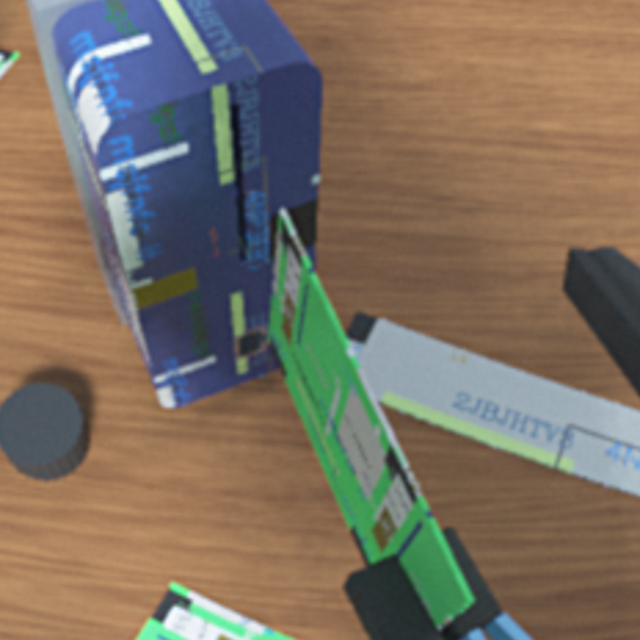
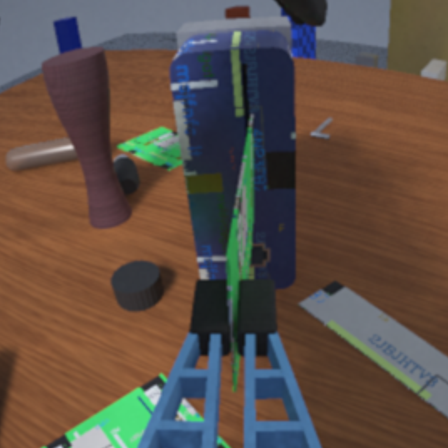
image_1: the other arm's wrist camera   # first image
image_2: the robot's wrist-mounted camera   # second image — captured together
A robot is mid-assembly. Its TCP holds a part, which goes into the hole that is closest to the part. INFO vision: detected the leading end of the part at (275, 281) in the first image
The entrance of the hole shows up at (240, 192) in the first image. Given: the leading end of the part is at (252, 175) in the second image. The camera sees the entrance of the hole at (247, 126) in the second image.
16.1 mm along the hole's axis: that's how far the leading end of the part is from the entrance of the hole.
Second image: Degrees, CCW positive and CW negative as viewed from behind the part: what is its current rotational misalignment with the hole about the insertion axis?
-3°
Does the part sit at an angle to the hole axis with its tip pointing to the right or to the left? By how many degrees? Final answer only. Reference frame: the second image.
4° right
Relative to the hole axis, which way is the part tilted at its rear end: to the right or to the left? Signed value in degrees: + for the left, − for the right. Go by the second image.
4
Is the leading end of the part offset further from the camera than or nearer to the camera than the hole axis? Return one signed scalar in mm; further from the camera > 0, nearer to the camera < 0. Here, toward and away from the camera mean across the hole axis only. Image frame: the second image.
15.3
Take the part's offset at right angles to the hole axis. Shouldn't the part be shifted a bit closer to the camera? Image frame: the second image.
Yes
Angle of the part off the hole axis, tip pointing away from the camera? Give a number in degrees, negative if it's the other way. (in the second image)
-2
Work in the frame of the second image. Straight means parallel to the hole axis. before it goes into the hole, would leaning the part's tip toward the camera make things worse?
yes
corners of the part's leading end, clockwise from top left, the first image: (279, 213), (283, 212), (271, 336), (268, 337)
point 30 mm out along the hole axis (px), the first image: (297, 293)
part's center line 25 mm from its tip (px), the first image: (315, 372)
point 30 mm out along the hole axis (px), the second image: (246, 156)
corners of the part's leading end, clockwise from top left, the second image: (251, 117), (253, 117), (253, 225), (251, 225)
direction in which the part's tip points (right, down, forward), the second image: [0.06, -0.70, 0.71]
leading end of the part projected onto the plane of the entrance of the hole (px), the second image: (252, 158)
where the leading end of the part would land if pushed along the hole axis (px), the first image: (247, 231)
